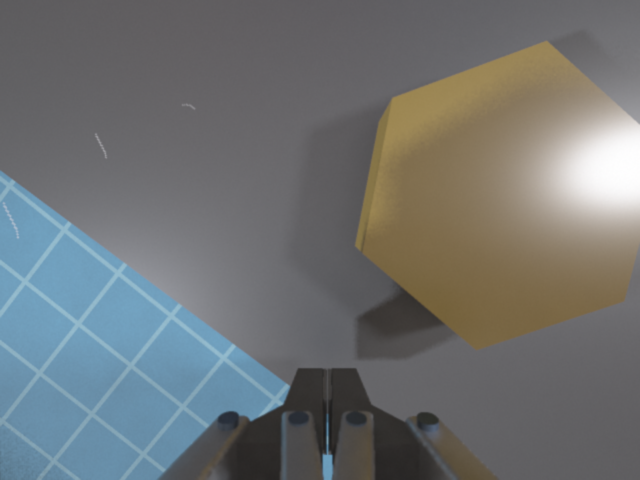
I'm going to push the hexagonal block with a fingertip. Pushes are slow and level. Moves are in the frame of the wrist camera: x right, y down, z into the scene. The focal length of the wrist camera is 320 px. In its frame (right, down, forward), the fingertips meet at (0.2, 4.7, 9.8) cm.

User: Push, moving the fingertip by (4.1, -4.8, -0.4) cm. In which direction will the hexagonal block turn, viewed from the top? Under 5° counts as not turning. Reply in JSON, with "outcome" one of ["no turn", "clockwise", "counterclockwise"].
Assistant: {"outcome": "no turn"}
